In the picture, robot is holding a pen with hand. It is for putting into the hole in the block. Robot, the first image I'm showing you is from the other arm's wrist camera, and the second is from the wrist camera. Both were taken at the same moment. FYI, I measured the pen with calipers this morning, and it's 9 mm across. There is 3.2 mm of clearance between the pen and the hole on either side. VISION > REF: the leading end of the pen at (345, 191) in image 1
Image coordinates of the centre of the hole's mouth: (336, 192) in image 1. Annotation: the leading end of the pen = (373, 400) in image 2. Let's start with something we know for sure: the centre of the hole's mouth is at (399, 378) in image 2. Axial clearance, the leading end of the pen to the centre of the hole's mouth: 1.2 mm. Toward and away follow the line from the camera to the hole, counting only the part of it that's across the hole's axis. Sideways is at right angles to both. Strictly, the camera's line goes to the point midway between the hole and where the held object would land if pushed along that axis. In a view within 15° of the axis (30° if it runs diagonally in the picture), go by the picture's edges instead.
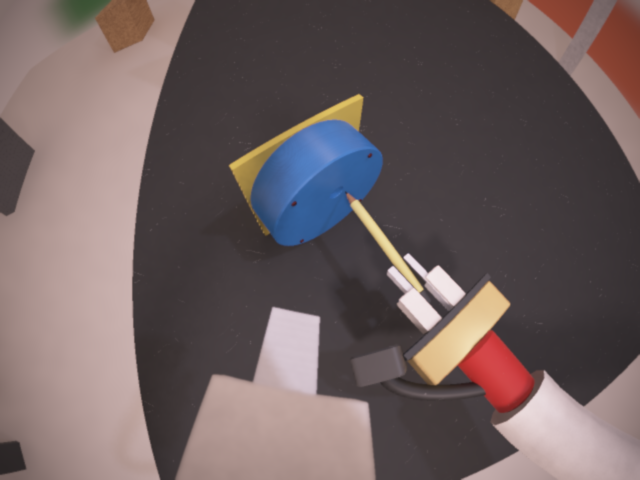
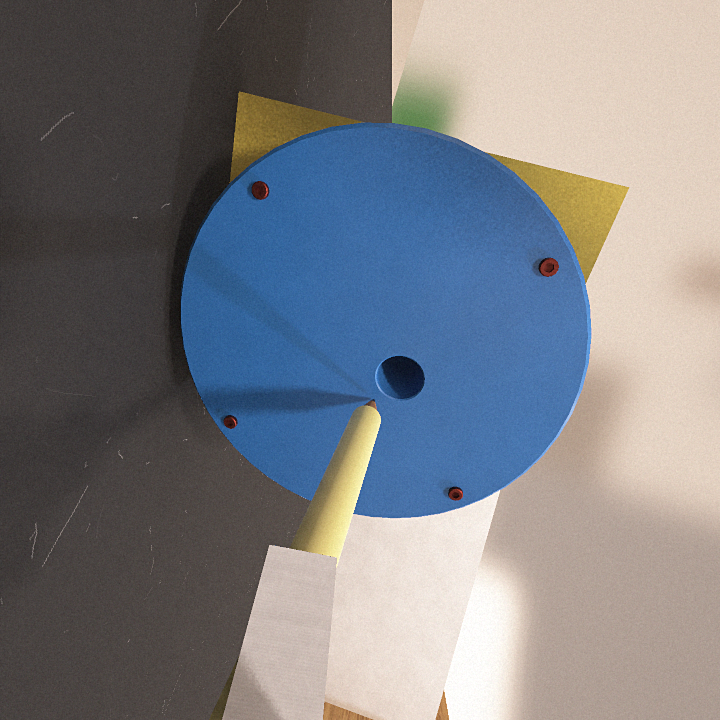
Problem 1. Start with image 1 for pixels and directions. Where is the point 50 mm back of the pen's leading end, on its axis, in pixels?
(375, 231)
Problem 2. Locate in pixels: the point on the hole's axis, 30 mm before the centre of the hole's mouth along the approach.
(357, 215)
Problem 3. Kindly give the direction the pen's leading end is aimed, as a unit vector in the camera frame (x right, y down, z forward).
[-0.53, -0.79, 0.31]
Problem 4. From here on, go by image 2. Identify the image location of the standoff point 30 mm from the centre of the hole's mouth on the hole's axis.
(387, 424)
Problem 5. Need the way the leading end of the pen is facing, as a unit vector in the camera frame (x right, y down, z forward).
[0.17, -0.29, 0.94]
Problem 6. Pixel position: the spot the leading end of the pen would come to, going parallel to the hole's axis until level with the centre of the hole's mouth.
(374, 398)
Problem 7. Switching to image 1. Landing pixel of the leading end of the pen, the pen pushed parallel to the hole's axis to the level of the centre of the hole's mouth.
(344, 190)
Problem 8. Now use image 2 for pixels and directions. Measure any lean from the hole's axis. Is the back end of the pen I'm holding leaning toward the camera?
Yes.
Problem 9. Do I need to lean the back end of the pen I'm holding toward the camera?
No.
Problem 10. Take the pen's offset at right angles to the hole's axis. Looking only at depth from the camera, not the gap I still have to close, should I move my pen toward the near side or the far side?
Toward the near side.
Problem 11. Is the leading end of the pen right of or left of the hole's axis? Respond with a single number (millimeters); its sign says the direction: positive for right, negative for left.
-6
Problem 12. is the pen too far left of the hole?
yes
